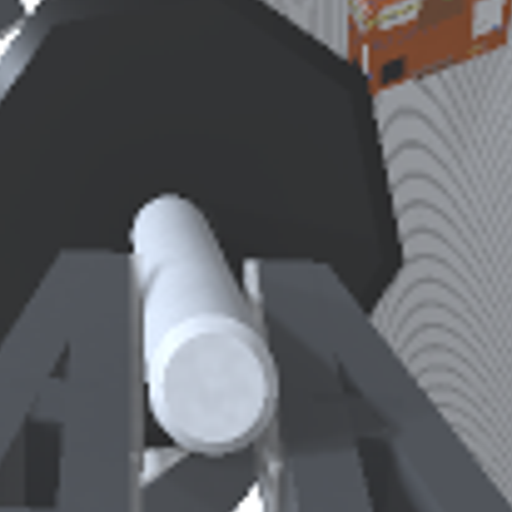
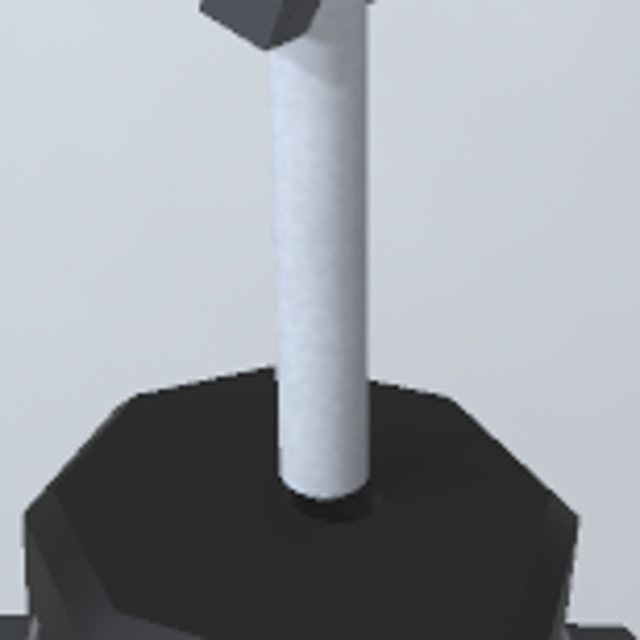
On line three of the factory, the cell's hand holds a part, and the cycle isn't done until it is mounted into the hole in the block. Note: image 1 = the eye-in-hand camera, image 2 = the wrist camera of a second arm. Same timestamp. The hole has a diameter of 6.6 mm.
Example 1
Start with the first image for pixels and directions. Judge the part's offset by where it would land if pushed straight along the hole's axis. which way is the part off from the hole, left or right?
left

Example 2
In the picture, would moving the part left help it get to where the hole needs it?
No

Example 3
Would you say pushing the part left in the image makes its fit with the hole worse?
Yes

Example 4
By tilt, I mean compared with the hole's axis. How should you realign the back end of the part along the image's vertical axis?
Tilt it down
